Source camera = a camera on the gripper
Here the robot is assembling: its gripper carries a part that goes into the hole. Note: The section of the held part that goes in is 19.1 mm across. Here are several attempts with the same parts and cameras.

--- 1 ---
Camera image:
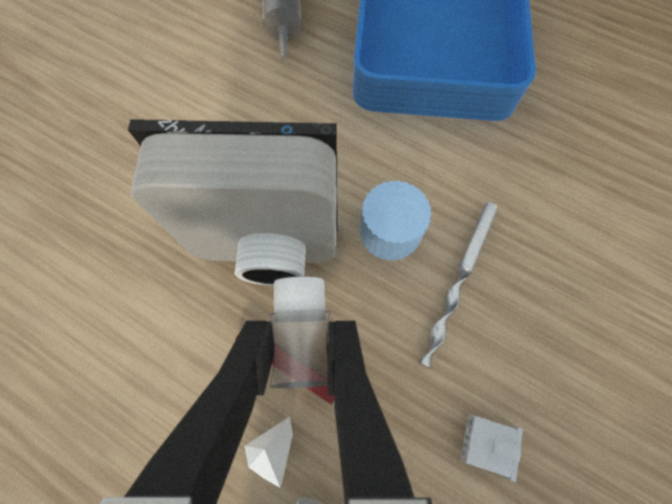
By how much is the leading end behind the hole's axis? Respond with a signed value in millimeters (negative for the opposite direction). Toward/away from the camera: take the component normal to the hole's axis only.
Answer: -8
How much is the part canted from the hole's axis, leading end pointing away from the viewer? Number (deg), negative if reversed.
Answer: -7
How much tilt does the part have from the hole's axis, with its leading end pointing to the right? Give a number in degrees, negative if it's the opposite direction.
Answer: -5
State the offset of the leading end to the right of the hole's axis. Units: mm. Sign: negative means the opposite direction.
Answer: 11

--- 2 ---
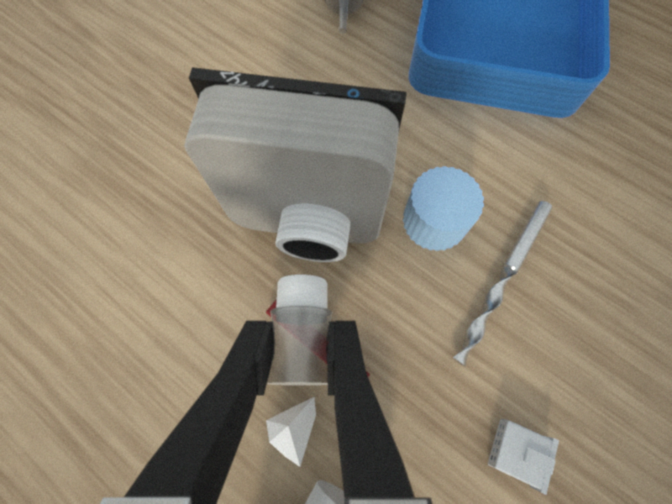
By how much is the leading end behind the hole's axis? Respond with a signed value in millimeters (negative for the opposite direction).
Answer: 6
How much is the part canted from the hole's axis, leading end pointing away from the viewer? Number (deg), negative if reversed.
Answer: 2
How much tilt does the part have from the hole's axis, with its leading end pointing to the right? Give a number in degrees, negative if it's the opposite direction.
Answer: -8
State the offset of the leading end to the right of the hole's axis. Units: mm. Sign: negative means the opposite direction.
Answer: -1

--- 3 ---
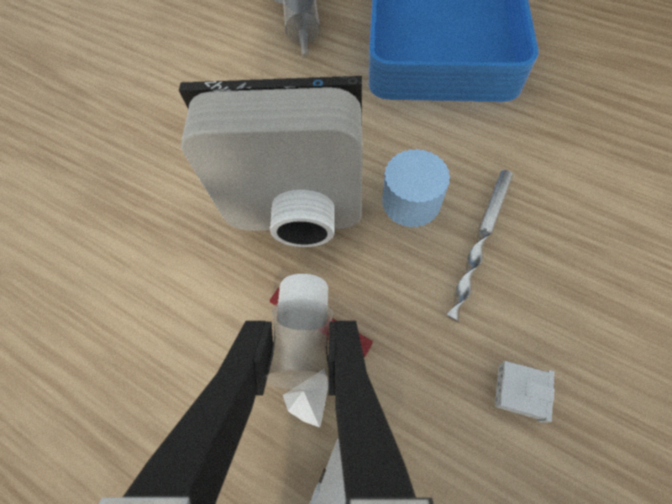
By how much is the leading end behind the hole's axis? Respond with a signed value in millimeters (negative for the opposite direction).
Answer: -1
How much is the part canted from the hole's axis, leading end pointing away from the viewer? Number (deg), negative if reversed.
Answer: 9
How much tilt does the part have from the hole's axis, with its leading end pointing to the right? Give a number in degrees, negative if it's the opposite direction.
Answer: 1
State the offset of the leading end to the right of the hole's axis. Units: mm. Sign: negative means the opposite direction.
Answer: 2

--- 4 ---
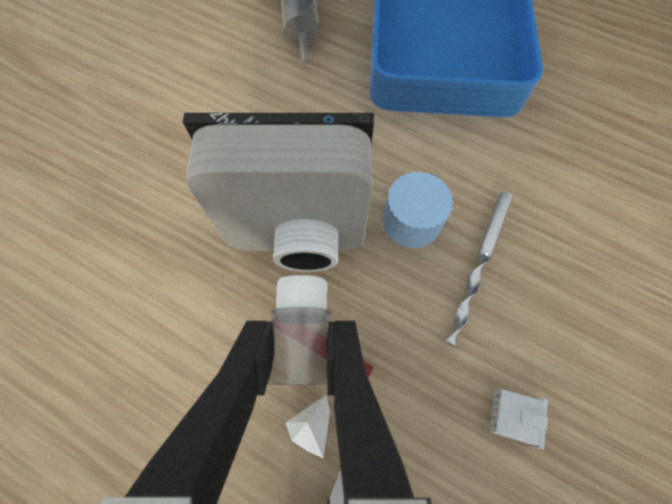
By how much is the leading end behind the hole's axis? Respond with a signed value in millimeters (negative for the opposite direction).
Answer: -11
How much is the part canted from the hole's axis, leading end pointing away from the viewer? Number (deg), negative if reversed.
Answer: -4
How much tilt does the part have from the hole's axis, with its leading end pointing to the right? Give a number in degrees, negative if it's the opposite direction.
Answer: -1
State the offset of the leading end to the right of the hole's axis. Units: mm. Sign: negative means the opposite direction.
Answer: -1

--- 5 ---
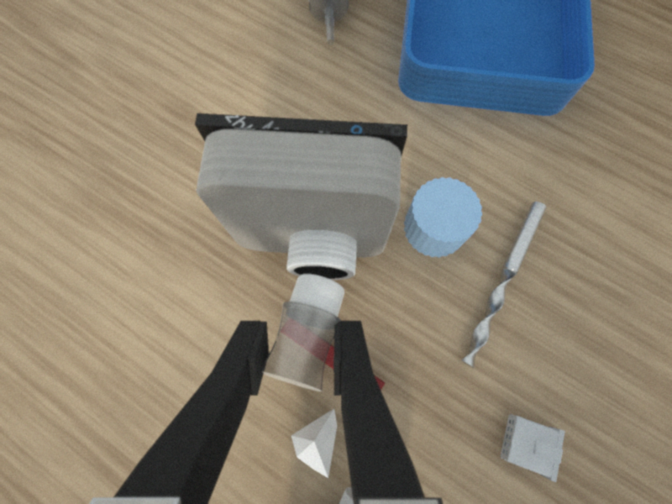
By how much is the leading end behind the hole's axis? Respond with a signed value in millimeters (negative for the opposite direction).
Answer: -2
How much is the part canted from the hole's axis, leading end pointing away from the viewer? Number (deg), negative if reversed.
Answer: 6
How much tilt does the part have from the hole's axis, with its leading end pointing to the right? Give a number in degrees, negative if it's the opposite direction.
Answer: 13
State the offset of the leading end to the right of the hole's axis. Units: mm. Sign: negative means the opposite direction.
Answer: 1
